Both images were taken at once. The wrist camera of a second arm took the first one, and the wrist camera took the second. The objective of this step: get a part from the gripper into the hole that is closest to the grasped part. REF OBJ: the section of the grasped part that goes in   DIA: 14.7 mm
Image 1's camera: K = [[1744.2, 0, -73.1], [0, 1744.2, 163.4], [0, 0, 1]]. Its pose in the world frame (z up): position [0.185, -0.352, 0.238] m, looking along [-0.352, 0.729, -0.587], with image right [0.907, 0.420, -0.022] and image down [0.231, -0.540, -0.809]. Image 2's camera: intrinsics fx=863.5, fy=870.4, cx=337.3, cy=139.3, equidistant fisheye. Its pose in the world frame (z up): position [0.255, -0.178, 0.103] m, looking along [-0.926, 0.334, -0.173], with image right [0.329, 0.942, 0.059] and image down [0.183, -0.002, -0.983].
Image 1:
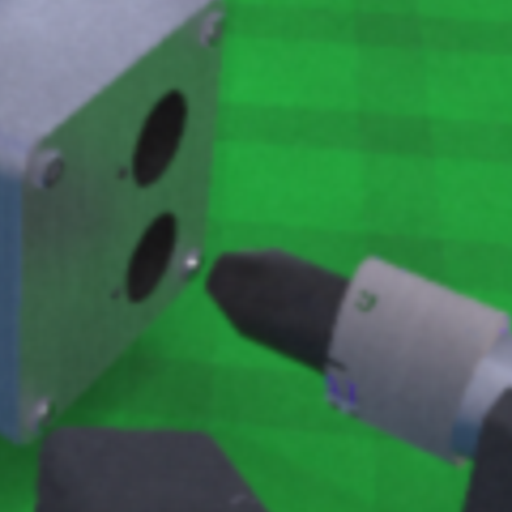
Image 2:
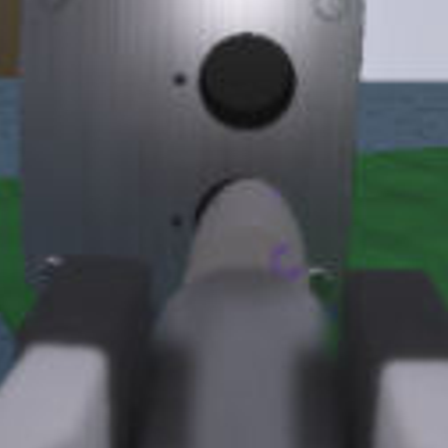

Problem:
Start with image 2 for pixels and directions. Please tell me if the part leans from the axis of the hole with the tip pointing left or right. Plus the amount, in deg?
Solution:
Right, 1 degree
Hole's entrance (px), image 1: (151, 257)
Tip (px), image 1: (217, 272)
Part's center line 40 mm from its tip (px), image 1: (461, 383)
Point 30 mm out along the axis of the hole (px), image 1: (325, 333)
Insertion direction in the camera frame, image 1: [-0.79, -0.34, 0.50]
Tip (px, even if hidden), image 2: (248, 234)
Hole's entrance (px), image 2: (241, 224)
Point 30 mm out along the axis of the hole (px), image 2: (242, 288)
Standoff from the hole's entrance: 11.0 mm
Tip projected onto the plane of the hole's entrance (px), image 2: (248, 214)
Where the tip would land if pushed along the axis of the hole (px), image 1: (155, 246)
